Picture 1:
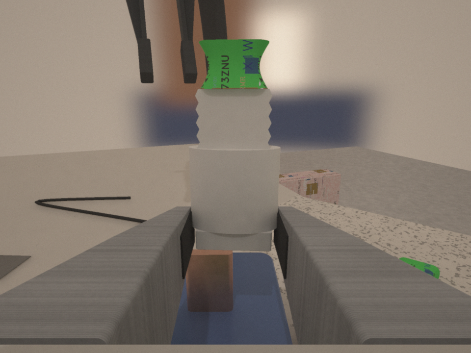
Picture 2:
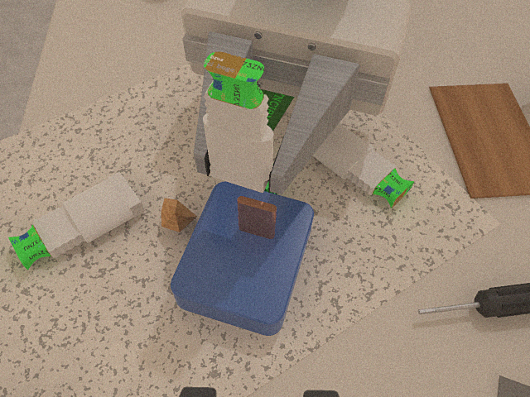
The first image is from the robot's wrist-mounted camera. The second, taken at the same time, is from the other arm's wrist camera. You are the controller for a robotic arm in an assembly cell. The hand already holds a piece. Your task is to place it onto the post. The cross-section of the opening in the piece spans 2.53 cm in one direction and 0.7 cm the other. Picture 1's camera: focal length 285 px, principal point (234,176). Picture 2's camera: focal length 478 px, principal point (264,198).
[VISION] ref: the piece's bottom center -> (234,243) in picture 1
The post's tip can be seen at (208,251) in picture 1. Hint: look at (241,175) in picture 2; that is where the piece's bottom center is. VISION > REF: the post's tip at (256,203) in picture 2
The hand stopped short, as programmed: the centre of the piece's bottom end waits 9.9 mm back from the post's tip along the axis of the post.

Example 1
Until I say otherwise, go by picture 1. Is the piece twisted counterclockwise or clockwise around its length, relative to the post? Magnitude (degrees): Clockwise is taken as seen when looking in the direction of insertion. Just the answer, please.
3° clockwise

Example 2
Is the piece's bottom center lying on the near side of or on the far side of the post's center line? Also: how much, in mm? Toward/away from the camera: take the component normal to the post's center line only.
10 mm to the near side

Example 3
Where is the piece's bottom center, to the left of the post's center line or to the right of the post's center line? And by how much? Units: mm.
12 mm right

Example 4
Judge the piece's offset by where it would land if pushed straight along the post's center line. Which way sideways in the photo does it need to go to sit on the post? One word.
left

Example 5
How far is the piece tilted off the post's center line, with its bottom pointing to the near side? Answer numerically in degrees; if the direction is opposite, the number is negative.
1

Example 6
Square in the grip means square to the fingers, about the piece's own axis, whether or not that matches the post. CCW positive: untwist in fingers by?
+3°

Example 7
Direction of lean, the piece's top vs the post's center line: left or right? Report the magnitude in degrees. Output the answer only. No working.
0°

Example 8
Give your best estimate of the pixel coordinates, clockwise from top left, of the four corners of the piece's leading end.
(200,235), (269,236), (271,251), (195,249)

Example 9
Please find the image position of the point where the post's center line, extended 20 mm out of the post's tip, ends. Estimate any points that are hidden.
(207,213)

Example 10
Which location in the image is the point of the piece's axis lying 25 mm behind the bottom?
(234,189)

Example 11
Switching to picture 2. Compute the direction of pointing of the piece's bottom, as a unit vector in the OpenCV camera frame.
[-0.01, 0.53, 0.85]

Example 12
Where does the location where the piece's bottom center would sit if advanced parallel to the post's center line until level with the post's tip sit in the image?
(241,185)

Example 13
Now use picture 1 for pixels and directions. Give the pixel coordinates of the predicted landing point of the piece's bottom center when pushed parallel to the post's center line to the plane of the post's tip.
(234,262)

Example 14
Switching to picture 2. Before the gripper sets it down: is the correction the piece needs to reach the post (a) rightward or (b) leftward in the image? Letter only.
a

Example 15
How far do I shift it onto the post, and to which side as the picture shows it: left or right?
9 mm to the right
